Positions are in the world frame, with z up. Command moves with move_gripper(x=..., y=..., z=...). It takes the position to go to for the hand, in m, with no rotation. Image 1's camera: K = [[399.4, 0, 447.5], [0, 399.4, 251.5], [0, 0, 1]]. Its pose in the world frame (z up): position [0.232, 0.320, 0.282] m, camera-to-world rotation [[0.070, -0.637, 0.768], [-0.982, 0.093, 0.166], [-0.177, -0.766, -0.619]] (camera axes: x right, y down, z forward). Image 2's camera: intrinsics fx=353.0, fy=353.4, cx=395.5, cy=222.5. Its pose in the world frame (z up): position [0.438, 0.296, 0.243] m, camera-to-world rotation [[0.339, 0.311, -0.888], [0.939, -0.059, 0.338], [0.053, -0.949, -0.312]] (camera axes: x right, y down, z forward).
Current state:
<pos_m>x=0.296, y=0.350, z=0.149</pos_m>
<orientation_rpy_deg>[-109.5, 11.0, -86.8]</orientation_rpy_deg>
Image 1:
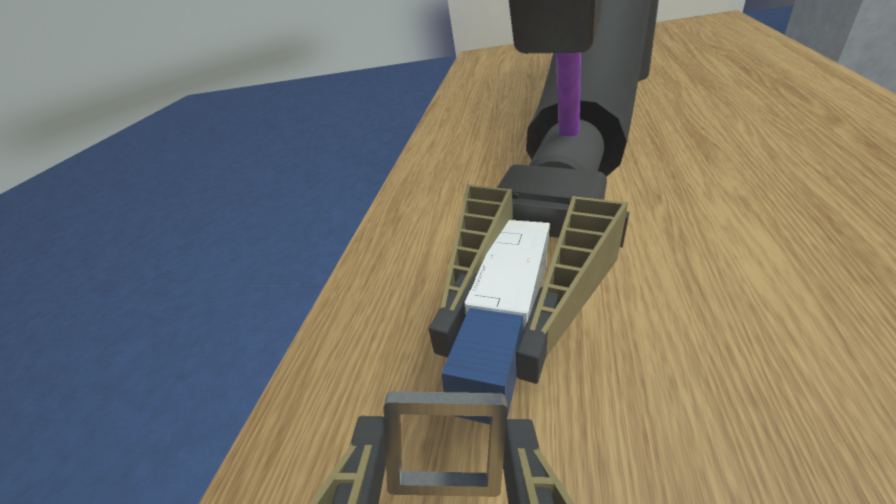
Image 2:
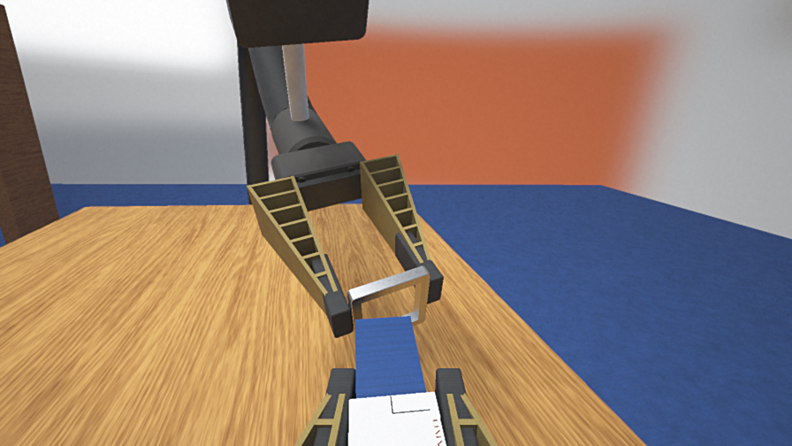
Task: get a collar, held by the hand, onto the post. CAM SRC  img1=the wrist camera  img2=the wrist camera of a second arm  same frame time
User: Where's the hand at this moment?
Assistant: x=0.296, y=0.350, z=0.149

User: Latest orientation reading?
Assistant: [-109.5, 11.0, -86.8]

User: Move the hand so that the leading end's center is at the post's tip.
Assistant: move_gripper(x=0.311, y=0.340, z=0.147)
